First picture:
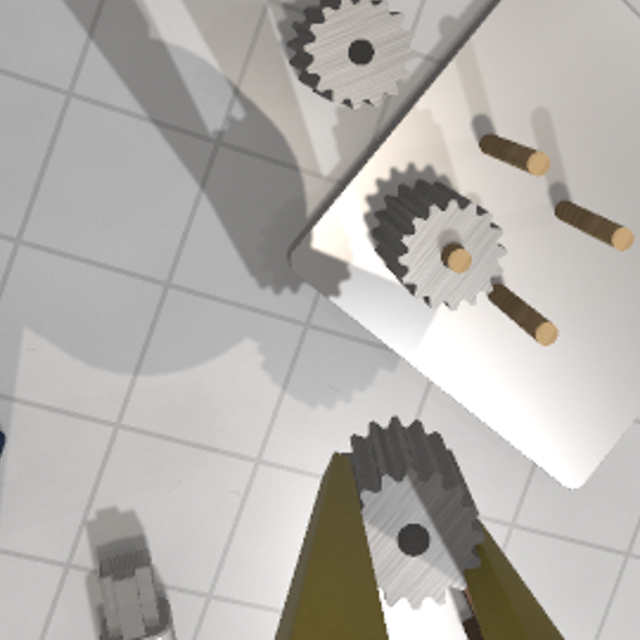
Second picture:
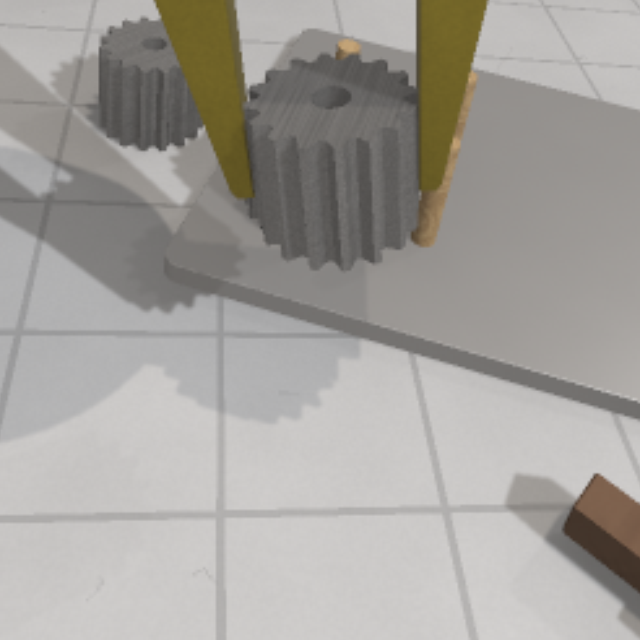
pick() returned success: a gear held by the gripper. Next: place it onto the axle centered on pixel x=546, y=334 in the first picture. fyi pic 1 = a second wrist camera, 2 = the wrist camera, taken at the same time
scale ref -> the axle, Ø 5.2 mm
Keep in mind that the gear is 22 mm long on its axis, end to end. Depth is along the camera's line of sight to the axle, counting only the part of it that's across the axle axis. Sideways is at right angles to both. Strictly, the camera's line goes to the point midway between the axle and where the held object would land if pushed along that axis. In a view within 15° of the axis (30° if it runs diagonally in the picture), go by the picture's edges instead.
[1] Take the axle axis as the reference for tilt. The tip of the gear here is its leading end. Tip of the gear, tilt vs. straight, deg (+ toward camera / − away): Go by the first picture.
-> -10°

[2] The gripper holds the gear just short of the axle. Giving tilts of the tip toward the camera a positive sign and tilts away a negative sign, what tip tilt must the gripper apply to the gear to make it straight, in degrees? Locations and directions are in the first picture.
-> +10°

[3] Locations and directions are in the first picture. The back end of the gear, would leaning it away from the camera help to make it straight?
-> Yes

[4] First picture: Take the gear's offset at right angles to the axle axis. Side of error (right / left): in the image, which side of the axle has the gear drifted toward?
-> Left

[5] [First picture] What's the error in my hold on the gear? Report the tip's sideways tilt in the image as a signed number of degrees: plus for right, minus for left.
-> 5°
